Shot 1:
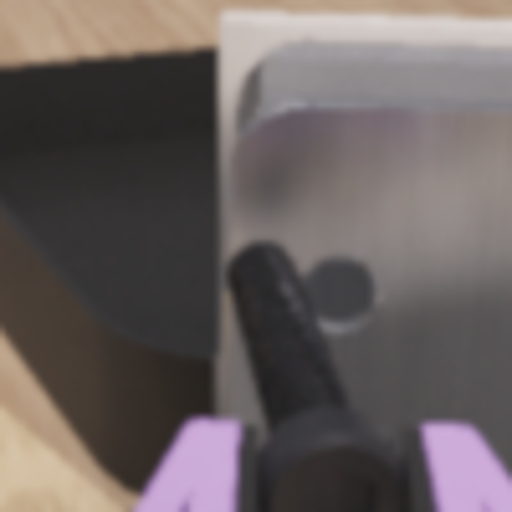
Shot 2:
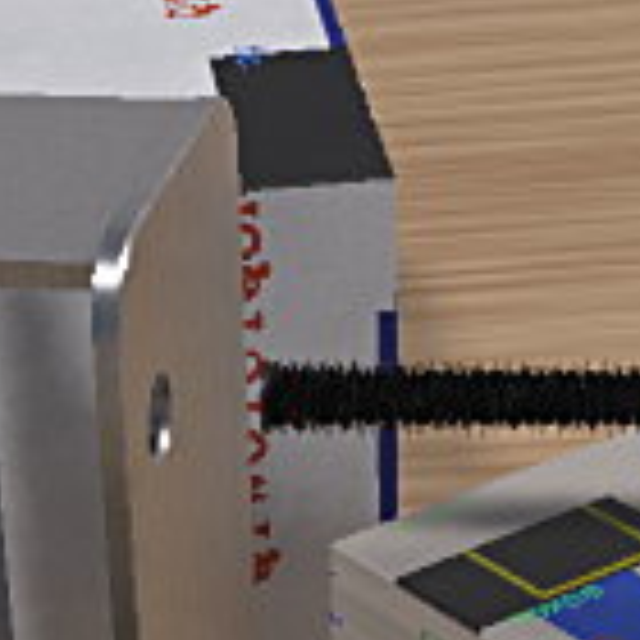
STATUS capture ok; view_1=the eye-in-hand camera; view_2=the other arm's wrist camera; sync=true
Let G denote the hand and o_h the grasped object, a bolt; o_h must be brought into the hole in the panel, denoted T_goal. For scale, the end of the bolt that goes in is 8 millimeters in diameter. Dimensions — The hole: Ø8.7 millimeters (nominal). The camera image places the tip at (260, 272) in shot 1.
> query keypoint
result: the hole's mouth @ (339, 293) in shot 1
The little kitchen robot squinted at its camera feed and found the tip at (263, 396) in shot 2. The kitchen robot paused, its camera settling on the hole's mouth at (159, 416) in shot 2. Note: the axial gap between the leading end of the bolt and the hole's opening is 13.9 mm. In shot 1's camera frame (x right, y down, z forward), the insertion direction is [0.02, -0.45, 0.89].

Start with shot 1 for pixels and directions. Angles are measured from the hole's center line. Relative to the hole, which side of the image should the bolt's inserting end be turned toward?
Right
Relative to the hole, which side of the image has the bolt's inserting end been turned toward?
Left
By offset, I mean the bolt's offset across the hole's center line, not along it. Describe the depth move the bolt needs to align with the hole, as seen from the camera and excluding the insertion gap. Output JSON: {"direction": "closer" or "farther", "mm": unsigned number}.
{"direction": "farther", "mm": 8}
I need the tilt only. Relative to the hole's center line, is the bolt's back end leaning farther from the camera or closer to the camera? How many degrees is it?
Farther, 0.9°
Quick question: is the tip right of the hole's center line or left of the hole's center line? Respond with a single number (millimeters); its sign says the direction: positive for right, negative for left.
-9
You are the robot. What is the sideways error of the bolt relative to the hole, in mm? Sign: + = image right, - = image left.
-9 mm
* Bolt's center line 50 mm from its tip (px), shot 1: (331, 487)
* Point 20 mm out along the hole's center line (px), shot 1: (345, 358)
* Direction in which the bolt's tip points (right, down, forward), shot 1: [-0.12, -0.46, 0.88]
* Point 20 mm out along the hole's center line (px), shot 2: (340, 427)
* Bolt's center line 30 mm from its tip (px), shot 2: (555, 398)
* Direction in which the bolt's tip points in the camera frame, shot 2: [-0.99, -0.04, 0.14]
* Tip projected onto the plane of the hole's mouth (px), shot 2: (133, 389)
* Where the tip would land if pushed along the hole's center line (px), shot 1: (262, 231)
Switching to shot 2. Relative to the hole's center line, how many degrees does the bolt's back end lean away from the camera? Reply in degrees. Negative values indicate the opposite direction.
7.0
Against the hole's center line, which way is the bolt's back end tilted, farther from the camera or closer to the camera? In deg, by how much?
Farther, 7.0°
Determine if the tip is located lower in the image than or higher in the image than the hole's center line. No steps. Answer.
Higher
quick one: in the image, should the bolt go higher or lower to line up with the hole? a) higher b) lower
b
